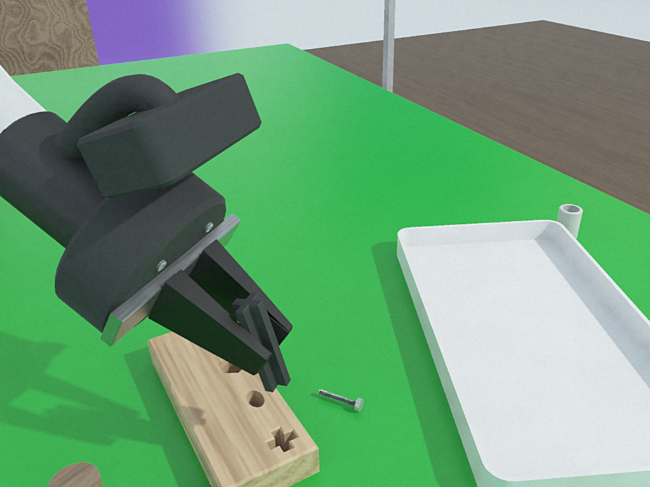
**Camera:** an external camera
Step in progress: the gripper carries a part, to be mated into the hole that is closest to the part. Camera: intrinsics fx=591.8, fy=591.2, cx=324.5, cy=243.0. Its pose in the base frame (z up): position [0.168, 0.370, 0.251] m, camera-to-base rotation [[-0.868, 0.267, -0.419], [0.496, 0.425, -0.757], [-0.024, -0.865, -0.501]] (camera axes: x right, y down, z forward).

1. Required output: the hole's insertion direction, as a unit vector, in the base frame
[0.00, 0.00, -1.00]
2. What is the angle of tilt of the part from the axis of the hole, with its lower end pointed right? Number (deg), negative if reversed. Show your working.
Lower end at (276, 381)
30 mm back along its center line: (258, 333)
If it were straight, that would be at (272, 331)
The difference has a component of 13.6 px left
At about 2.27 px/mm, that's 13.6 / 2.27 = 6.0 mm
Its rear end leans asin(6.0 / 30) = 12° that way, so its lower end points right
=> 12
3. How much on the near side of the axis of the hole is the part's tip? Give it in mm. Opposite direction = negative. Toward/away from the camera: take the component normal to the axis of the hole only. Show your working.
Lower end at (276, 381), hole at (281, 438)
Gap along the axis ≈ 38.3 mm
Pushed straight in, it lands at (281, 438)
Its miss has a component of 0.1 px to the far side
Scale that way ≈ 1.56 px/mm
Offset = 0.1 / 1.56 = 0.1 mm
=> -0.1
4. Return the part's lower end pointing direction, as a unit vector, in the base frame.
[-0.18, 0.08, -0.98]
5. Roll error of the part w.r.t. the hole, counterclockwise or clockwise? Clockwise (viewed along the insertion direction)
counterclockwise
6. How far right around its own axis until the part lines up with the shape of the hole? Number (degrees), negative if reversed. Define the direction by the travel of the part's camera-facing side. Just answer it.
-35
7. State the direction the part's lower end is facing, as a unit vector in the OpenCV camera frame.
[0.22, 0.83, 0.51]
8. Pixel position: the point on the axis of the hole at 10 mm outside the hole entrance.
(280, 424)
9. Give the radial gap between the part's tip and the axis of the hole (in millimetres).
0.1
